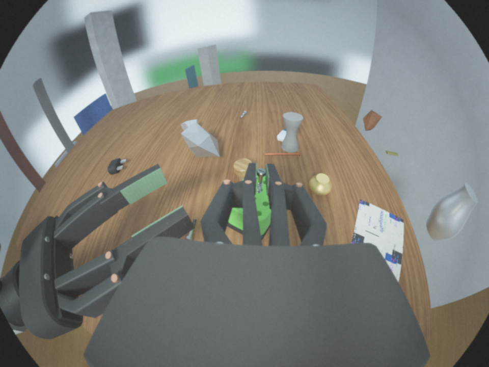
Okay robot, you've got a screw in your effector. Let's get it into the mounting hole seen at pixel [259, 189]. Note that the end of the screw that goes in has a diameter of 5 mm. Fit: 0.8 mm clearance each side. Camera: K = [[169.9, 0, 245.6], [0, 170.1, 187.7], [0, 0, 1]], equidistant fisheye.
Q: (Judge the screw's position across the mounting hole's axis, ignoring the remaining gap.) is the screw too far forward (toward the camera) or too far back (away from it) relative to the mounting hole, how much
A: too far forward, 9.1 mm
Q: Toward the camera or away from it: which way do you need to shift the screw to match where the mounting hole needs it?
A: Away
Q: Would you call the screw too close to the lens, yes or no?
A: Yes
